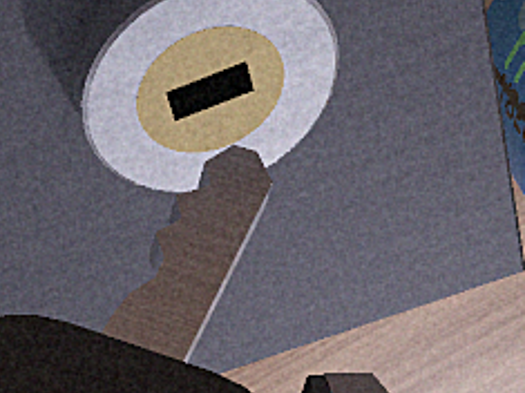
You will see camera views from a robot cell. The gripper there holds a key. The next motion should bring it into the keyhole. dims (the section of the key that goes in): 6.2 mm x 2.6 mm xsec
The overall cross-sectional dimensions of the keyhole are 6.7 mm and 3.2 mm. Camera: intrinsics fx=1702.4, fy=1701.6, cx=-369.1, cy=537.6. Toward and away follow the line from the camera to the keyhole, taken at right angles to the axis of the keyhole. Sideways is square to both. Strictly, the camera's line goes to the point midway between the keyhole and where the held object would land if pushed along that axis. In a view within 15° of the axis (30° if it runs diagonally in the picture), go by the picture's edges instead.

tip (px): (241, 160)
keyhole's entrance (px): (209, 91)
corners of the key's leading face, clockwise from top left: (233, 144), (257, 151), (249, 176), (226, 169)
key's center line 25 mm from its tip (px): (132, 368)
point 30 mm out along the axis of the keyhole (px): (305, 315)
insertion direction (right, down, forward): [0.00, -0.72, 0.69]
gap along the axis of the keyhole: 12.2 mm
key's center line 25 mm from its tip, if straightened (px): (329, 367)
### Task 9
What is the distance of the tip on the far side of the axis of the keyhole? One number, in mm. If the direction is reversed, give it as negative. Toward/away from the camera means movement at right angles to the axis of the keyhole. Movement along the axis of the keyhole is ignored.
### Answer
-1.4
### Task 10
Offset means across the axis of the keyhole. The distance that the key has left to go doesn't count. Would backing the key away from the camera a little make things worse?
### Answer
No
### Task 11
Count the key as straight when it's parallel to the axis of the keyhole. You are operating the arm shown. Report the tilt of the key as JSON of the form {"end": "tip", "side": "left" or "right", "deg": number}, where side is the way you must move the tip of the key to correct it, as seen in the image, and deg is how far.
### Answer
{"end": "tip", "side": "left", "deg": 29}
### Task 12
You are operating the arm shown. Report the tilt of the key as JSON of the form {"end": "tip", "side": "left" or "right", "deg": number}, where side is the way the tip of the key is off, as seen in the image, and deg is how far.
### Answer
{"end": "tip", "side": "right", "deg": 29}
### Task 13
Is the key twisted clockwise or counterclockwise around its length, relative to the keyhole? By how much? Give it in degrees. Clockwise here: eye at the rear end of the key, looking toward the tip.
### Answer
clockwise, 26°
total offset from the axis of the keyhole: 1.4 mm
